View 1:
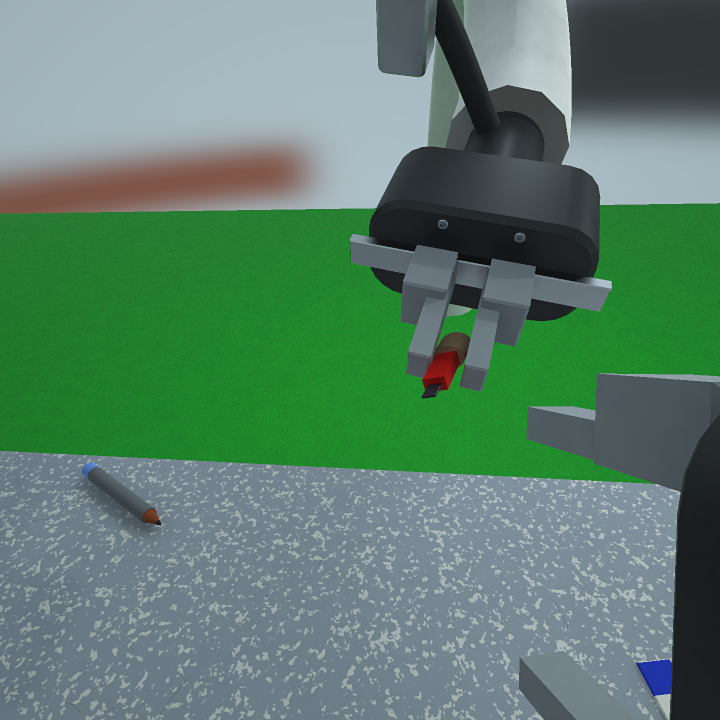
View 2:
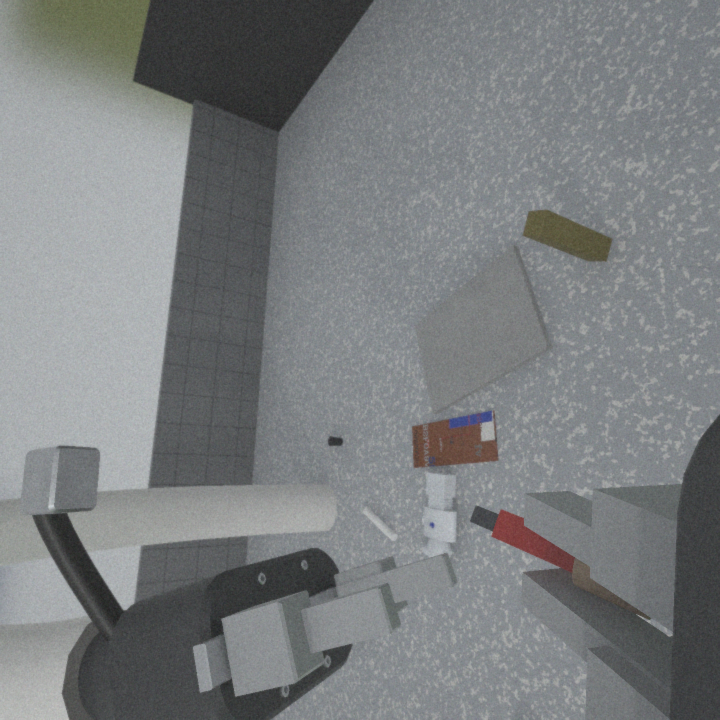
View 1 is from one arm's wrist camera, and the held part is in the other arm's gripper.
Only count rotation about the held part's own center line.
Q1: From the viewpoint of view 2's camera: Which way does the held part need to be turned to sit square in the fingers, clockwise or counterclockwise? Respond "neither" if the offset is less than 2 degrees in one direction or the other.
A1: counterclockwise
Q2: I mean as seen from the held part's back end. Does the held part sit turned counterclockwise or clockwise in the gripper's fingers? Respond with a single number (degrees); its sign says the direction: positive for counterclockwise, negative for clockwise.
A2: -26
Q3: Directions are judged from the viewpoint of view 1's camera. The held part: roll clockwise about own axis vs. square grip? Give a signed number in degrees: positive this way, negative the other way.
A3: -26
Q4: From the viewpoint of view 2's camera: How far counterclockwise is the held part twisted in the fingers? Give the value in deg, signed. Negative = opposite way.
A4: -26
